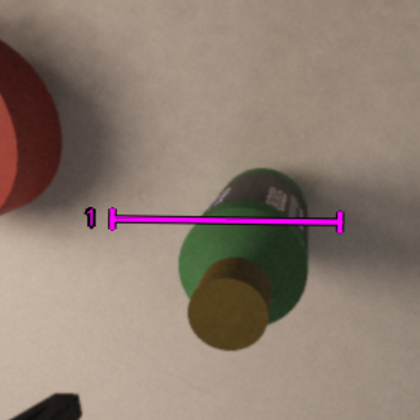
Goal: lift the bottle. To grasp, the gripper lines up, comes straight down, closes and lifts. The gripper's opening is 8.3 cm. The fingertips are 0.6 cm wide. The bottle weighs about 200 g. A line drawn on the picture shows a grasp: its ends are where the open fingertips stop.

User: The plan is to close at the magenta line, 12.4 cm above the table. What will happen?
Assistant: The fingers miss it, and close on air.
